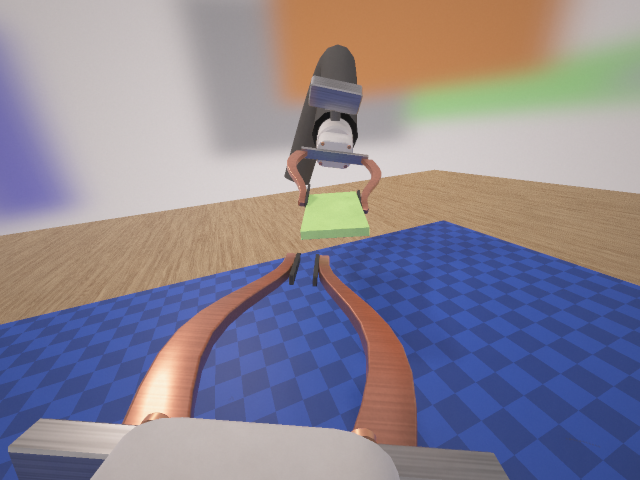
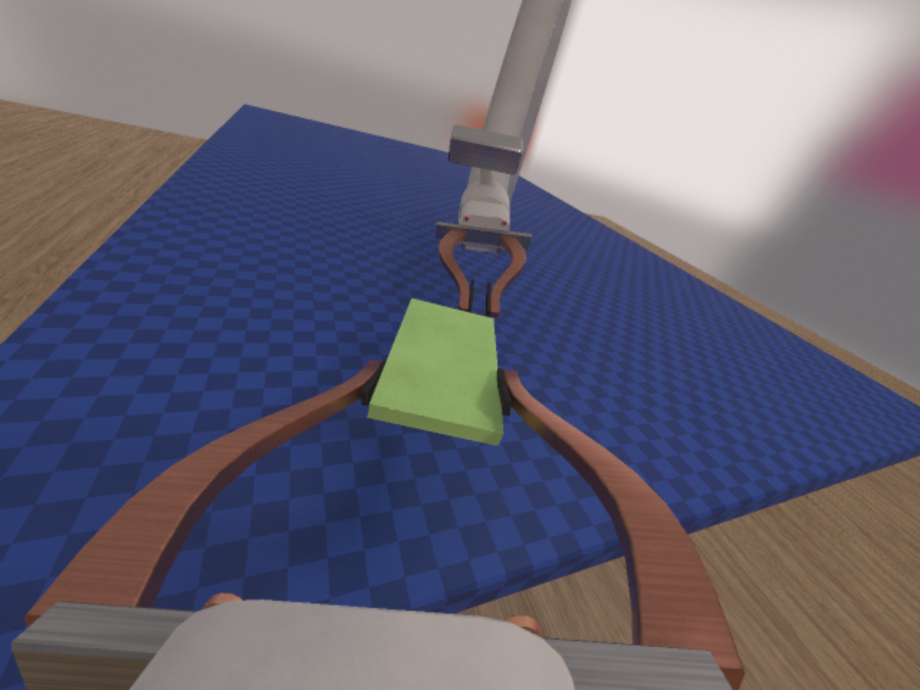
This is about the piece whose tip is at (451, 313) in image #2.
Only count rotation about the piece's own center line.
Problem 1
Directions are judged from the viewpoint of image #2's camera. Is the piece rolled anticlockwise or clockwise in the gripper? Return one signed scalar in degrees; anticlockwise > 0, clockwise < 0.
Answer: -11

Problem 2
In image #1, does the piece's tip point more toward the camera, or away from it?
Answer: toward
